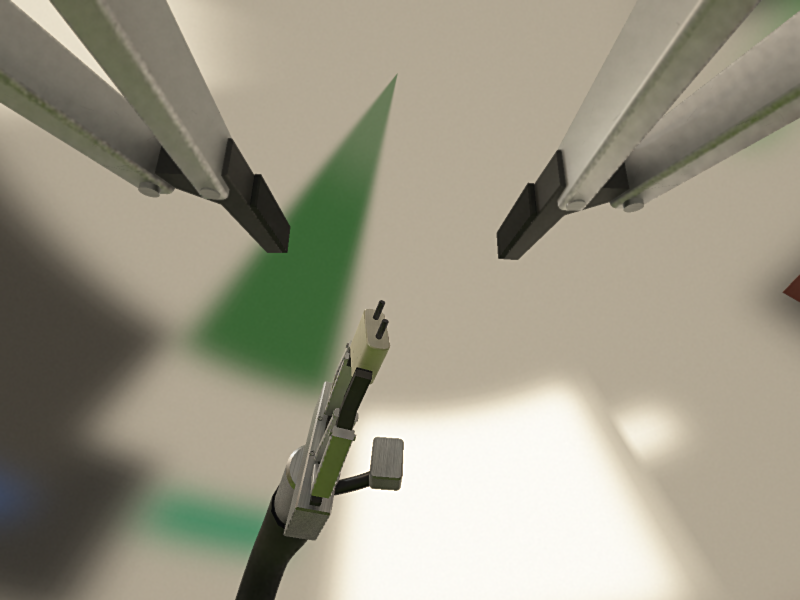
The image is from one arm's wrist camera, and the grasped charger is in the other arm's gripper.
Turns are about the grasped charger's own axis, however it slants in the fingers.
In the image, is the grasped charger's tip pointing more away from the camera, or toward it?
Toward

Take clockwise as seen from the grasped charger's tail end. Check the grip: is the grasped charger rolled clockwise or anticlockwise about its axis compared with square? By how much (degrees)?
Clockwise, 9 degrees
